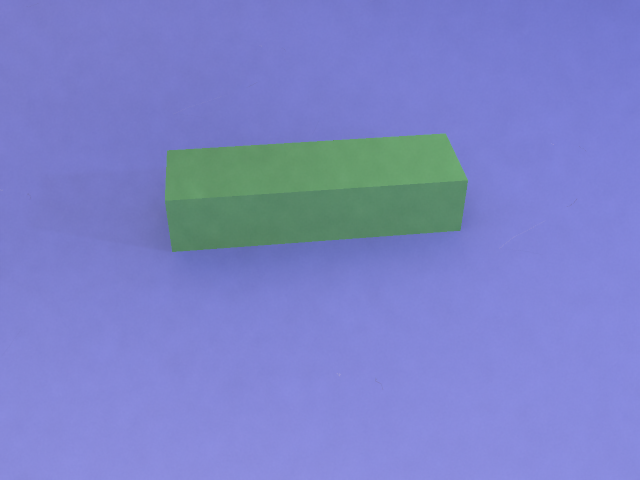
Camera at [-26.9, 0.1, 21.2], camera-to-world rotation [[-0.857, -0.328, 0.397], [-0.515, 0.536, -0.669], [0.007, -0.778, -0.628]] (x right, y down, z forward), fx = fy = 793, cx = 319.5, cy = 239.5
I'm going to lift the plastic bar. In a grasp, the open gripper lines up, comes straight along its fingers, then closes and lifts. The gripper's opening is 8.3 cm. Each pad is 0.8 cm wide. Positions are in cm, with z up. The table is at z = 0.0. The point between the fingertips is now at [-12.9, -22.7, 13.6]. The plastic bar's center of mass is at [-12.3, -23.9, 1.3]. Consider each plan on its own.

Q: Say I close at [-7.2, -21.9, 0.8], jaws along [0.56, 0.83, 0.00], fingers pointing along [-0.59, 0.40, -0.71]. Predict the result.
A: It slips out as the fingers close.

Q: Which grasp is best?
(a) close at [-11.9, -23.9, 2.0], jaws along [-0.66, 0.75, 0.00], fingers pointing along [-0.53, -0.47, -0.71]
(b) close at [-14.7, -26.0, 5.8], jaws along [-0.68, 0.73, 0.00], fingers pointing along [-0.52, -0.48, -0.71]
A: (a)

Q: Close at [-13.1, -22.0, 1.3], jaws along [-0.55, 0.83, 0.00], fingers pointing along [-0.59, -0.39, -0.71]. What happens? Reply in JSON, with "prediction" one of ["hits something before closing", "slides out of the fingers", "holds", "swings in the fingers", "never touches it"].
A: {"prediction": "holds"}

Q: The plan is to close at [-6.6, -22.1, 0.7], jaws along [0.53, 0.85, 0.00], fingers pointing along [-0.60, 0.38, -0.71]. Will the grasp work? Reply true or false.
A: false

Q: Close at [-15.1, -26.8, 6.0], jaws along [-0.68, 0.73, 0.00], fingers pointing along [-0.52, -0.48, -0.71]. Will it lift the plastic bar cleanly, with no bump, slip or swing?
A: No.

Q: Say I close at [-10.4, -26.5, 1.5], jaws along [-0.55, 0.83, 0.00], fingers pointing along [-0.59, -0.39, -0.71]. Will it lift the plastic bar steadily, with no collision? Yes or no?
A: No

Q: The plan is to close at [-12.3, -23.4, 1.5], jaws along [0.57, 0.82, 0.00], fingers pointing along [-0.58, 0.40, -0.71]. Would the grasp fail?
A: Yes

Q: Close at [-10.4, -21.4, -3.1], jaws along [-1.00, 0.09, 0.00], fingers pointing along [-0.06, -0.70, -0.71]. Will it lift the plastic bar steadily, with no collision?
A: No
